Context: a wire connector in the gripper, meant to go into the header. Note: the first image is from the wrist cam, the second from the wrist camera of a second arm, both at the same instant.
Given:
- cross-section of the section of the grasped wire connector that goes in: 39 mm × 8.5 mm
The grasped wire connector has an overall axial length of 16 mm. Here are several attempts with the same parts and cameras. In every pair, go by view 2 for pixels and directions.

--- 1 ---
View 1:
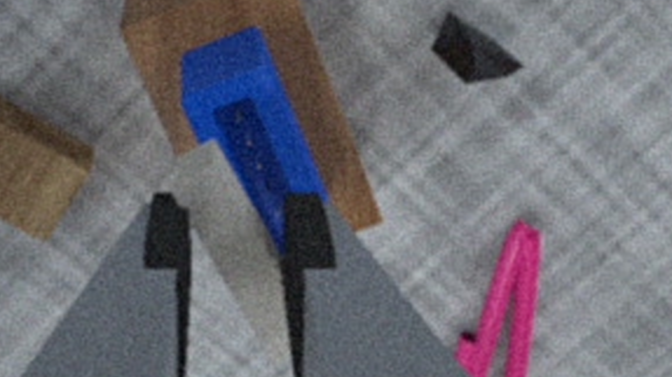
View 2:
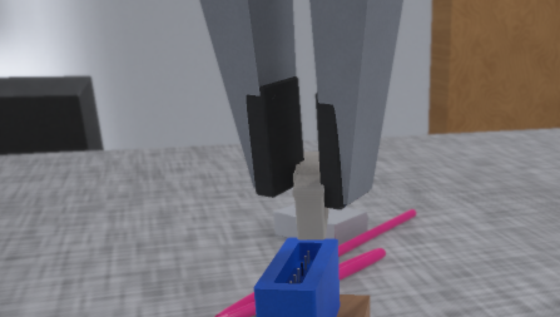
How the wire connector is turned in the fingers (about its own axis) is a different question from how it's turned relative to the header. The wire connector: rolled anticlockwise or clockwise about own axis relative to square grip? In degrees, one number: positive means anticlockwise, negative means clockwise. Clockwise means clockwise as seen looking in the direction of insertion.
28
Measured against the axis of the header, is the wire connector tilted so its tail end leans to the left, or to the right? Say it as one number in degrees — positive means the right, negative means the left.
-1
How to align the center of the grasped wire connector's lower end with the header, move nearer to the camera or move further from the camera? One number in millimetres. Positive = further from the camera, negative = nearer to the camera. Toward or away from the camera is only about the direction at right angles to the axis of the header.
1.4
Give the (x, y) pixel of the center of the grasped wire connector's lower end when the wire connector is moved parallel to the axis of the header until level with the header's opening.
(317, 262)

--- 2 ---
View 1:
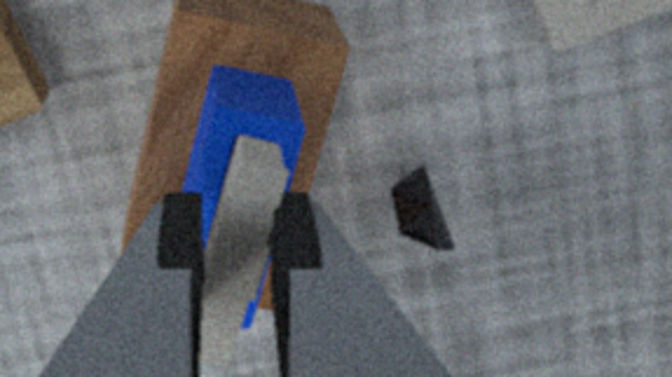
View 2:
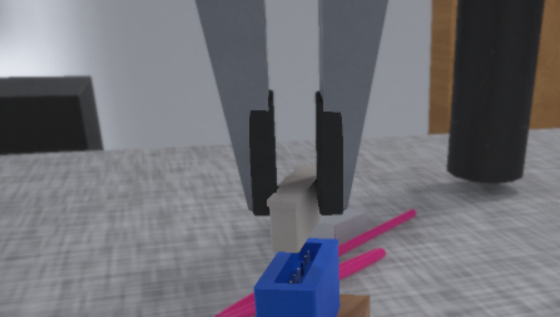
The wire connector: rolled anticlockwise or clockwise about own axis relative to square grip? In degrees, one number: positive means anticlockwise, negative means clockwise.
-16
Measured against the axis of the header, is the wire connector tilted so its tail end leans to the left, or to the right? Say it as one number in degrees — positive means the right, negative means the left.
1
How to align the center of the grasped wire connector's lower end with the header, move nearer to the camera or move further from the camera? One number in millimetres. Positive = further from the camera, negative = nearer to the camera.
5.2
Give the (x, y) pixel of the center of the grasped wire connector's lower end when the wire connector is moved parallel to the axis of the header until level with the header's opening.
(302, 266)

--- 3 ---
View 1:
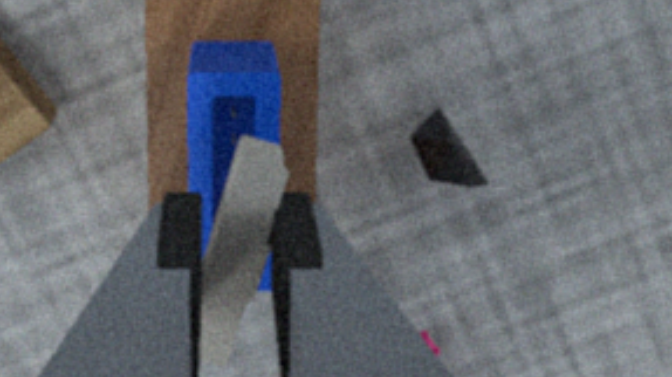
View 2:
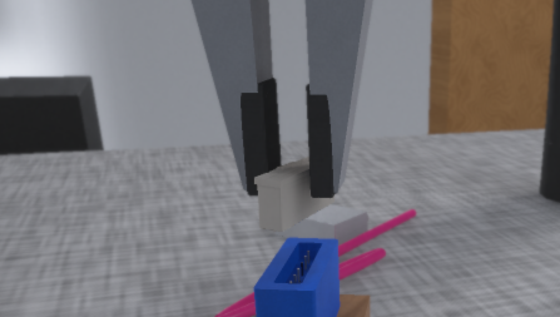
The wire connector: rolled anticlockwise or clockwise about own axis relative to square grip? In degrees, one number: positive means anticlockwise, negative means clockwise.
-16
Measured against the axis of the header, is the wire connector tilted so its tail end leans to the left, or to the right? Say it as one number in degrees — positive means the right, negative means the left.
2
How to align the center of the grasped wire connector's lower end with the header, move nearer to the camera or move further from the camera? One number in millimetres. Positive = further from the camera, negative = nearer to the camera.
-2.9
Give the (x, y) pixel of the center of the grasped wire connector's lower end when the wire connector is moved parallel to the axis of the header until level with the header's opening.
(301, 258)

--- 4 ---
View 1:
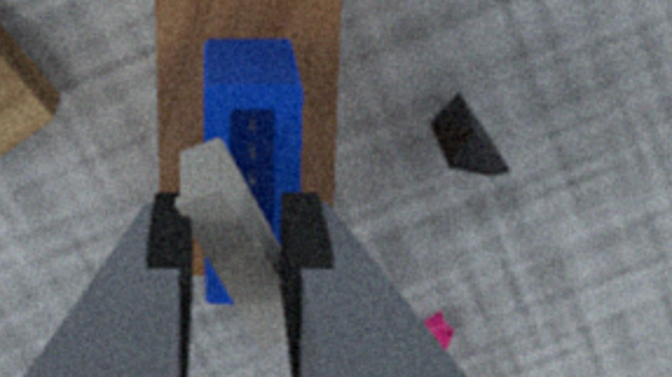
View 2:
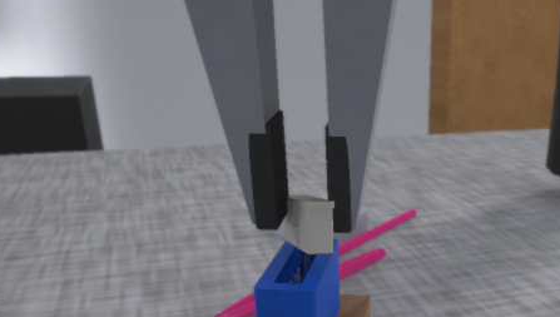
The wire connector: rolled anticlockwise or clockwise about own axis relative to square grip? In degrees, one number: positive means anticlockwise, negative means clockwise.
23
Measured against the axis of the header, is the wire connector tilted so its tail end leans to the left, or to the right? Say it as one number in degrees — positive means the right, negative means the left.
1
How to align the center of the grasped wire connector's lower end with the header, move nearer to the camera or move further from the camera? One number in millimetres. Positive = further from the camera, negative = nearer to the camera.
-0.2
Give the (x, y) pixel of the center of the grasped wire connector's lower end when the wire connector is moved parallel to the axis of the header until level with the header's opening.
(308, 260)
